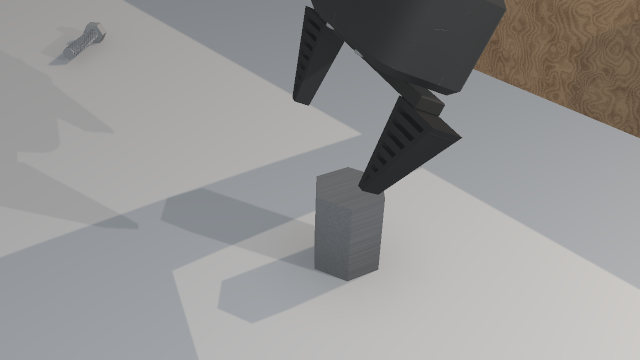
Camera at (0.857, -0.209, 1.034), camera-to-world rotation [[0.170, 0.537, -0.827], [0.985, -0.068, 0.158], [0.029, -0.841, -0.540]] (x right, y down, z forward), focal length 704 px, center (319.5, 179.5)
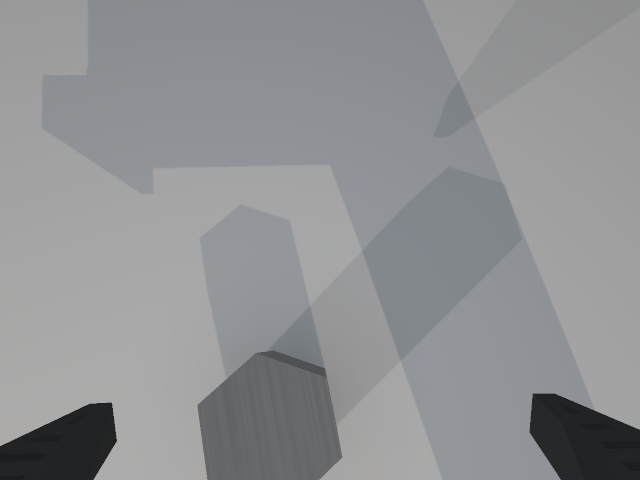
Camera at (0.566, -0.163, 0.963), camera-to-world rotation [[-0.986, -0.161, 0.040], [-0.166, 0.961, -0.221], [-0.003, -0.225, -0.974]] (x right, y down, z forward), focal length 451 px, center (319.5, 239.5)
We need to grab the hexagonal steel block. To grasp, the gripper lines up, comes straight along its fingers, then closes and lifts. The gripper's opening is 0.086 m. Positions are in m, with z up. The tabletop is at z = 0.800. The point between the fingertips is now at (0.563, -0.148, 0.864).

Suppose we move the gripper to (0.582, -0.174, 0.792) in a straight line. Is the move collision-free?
No.
